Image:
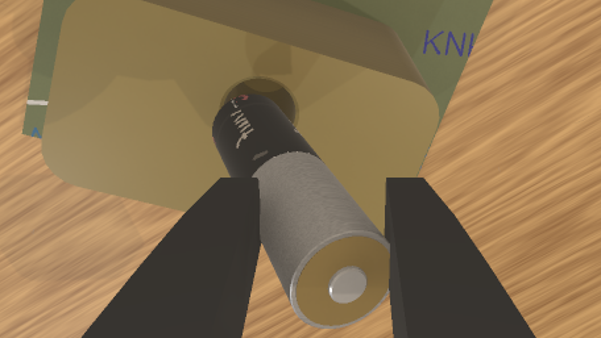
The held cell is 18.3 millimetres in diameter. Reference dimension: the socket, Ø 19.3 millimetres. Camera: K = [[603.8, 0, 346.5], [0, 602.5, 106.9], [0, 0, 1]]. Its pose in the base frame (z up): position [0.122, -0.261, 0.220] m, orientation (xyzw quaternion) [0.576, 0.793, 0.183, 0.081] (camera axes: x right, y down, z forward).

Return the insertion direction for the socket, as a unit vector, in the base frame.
[0.00, 0.00, -1.00]
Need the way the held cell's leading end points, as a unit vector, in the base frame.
[0.11, -0.28, -0.95]
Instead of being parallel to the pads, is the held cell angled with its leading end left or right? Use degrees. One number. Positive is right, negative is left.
-22
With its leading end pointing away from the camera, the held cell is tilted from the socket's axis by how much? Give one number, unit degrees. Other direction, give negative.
+4
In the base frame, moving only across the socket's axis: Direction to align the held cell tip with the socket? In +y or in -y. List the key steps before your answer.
Move right ≈ 2.2 mm, along [-0.14, 0.99, 0.00]
Move away from the camera ≈ 0.3 mm, along [0.99, 0.14, 0.00]
y: 2.2 × 0.99 + 0.3 × 0.14 = 2.2 mm
Answer: +y
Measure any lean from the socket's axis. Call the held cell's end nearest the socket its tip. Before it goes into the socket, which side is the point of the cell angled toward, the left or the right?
It's angled toward the left.
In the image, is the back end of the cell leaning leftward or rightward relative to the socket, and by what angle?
Rightward, 17°
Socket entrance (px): (259, 113)
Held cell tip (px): (248, 127)
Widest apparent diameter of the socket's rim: 73 px
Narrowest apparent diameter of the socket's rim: 66 px
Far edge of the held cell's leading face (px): (244, 161)
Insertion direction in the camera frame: [-0.08, -0.38, 0.92]
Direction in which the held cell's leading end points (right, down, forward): [-0.38, -0.35, 0.86]
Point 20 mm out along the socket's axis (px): (255, 146)
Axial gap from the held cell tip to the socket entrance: 10.5 mm
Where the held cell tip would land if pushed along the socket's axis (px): (251, 111)
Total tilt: 17 degrees
